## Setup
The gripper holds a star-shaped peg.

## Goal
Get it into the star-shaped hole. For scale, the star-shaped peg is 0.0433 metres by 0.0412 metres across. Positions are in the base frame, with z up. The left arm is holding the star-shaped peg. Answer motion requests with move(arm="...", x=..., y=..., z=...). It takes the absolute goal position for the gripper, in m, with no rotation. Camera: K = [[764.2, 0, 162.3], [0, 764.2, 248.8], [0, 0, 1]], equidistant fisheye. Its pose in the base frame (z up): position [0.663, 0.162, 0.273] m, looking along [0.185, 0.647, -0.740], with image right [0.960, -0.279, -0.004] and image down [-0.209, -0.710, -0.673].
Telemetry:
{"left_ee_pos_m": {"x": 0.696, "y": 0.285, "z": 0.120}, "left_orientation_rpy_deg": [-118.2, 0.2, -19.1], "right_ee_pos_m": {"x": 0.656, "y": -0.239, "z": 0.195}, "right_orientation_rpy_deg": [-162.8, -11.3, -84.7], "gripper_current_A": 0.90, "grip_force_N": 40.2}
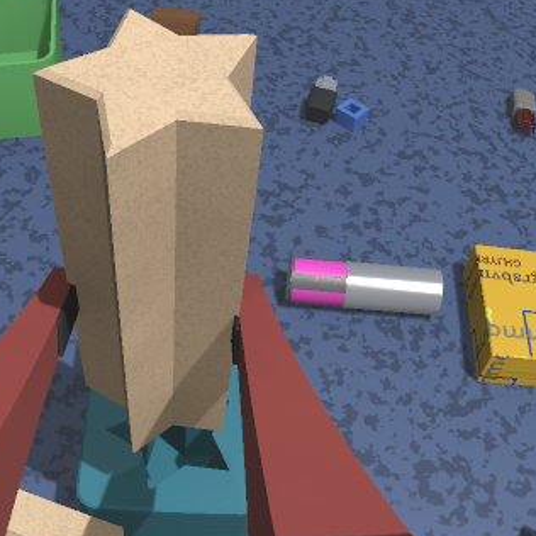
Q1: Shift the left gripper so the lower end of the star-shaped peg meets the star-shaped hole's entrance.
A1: move(arm="left", x=0.701, y=0.287, z=0.088)
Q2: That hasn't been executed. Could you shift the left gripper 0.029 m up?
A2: move(arm="left", x=0.696, y=0.285, z=0.149)
